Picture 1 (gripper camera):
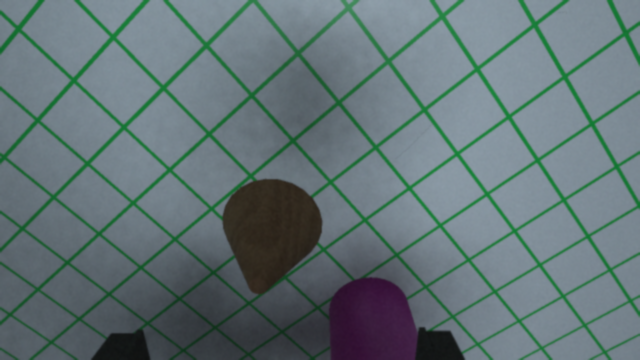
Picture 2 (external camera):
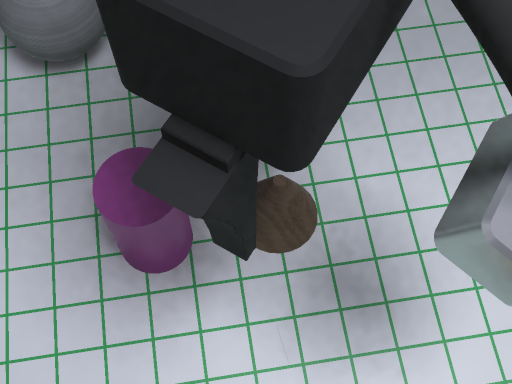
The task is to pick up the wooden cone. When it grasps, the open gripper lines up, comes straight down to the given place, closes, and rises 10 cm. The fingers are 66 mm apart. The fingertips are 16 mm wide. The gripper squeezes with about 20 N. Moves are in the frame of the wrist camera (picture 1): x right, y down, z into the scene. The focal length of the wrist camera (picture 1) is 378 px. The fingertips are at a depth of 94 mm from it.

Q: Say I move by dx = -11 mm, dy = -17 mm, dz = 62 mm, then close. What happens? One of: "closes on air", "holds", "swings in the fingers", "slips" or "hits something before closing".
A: holds
